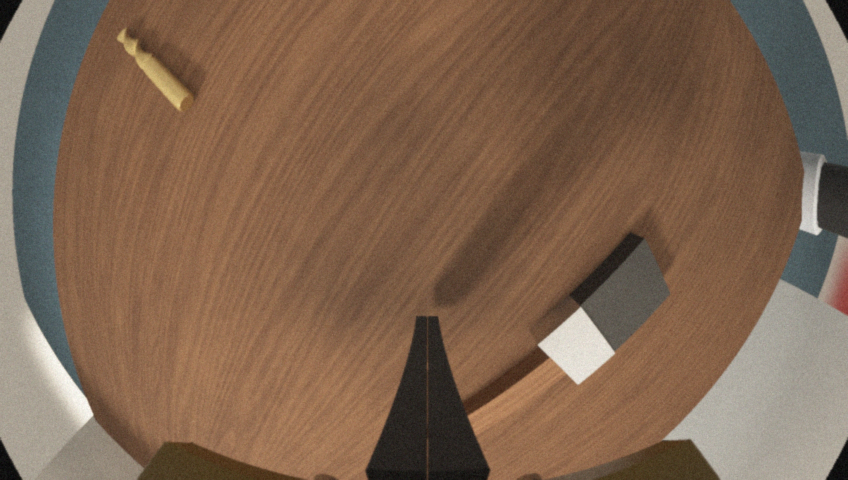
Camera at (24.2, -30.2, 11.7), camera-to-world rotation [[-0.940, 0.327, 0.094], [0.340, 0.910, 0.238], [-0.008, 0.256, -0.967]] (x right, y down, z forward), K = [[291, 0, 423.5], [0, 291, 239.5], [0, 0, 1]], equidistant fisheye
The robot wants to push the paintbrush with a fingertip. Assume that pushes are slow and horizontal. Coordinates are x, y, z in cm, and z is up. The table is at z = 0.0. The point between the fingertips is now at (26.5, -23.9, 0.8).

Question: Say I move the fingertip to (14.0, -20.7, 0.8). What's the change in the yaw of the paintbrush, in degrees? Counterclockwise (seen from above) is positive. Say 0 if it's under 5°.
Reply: -22

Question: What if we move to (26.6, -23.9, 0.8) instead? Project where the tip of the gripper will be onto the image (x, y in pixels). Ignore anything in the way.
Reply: (424, 325)

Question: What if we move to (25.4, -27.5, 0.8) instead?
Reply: (422, 242)

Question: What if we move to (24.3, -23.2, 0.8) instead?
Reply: (480, 322)

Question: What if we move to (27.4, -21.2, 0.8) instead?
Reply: (427, 375)
